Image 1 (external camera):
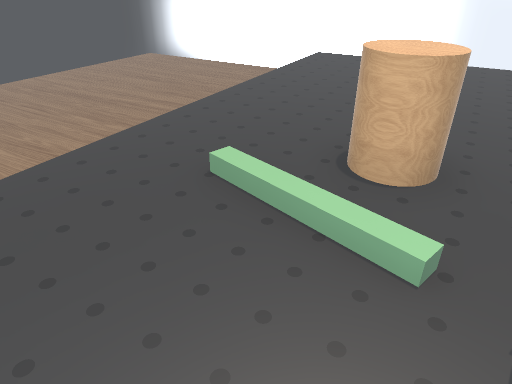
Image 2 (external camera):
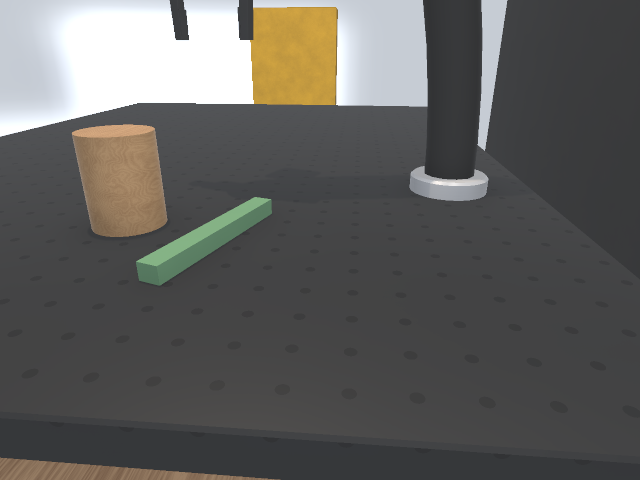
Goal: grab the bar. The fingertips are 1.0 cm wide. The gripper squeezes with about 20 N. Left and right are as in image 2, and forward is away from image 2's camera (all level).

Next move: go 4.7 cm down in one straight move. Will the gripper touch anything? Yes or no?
No
